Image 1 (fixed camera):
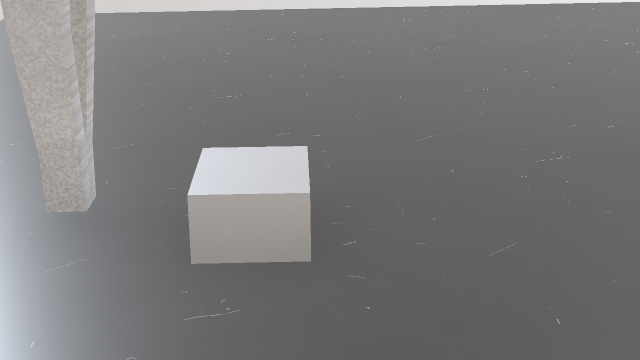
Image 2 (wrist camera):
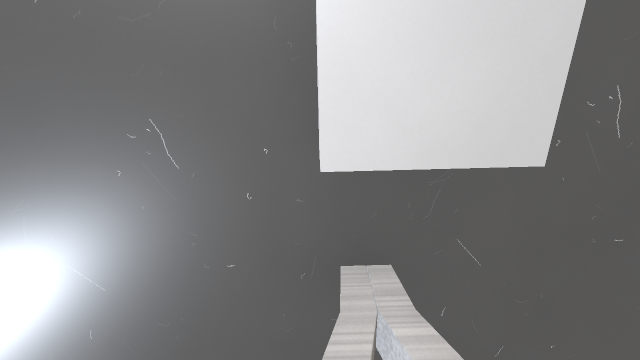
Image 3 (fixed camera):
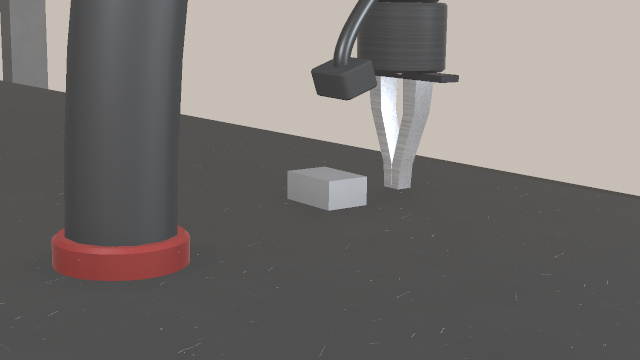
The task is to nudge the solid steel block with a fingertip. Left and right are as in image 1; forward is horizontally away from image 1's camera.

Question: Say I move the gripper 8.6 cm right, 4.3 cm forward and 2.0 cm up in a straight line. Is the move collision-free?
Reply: No.
